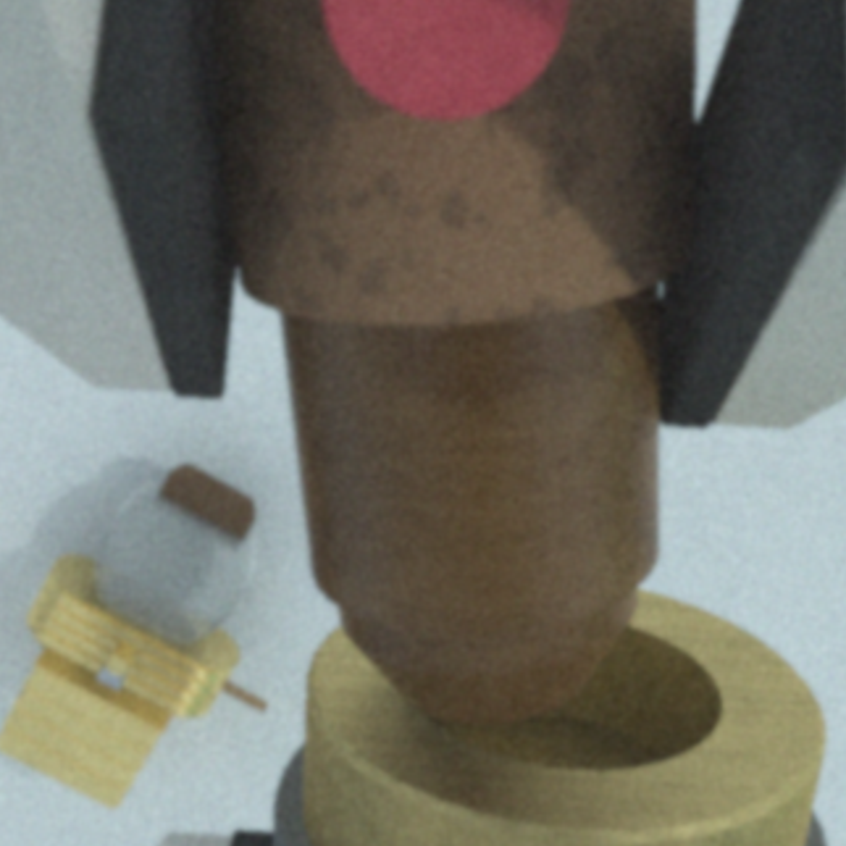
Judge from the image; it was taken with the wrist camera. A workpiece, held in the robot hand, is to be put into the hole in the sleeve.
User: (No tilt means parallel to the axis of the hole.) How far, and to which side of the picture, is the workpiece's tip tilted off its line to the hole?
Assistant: 8° to the right
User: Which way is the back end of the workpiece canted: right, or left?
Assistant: It's canted left.
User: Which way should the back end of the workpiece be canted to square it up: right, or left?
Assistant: It should be canted right.
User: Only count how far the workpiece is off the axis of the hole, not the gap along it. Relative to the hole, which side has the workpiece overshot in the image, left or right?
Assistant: Left
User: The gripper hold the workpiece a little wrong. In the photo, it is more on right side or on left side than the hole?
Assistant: Left side
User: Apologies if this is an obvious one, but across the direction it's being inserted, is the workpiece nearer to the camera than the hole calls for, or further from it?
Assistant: nearer
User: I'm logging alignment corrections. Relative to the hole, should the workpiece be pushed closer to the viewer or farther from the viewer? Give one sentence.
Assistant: It should be pushed farther from the viewer.
